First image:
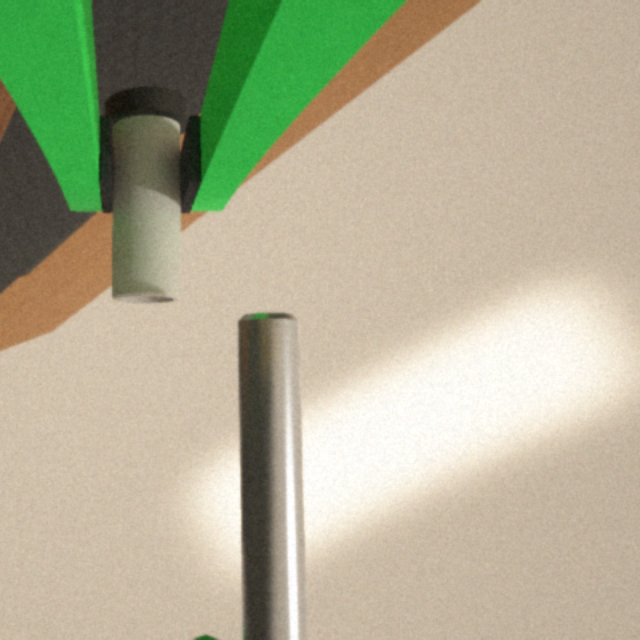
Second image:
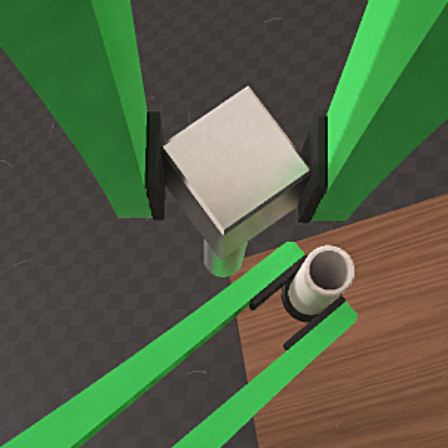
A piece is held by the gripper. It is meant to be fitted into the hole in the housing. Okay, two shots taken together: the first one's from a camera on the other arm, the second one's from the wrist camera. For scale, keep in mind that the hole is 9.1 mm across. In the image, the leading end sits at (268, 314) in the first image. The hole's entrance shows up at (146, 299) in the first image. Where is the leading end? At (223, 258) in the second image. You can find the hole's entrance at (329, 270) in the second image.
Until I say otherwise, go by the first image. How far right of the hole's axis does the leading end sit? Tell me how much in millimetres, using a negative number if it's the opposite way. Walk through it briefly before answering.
Leading end at (268, 314), hole at (146, 299)
Gap along the axis ≈ 4.2 mm
Pushed straight in, it lands at (267, 285)
Its miss has a component of 120.6 px right
Scale that way ≈ 6.51 px/mm
Offset = 120.6 / 6.51 = 18.5 mm
=> 18.5
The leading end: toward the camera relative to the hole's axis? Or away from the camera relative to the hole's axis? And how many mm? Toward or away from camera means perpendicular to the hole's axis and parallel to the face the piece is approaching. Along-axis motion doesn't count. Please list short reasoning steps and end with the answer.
The first image: leading end at (268, 314), hole at (146, 299)
The second image: leading end at (223, 258), hole at (329, 270)
Let g be the gap along the axis, d the offset away from the first image's camera, and s the offset to the right in the first image
s ≈ 18.5 mm
In the first image it looks 2.1 mm out along the axis: 0.99 g + 0.12 d - 0.01 s = 2.1
In the second image it looks -12.4 mm out along the axis: 0.26 g + 0.96 d + 0.07 s = -12.4
Solving: g = 4.2 mm, d = -15.4 mm
=> 15.4 mm toward
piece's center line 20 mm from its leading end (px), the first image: (271, 459)
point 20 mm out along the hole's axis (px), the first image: (146, 421)
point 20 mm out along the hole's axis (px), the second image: (346, 249)
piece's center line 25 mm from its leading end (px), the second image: (226, 229)
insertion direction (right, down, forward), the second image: [0.00, 0.14, 0.99]
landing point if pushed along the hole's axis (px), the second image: (222, 262)
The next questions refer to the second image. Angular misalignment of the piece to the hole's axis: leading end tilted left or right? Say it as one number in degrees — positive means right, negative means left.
0
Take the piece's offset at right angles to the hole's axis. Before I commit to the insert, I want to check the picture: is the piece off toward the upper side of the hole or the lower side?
It's off toward the upper side in the picture.
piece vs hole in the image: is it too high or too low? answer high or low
high
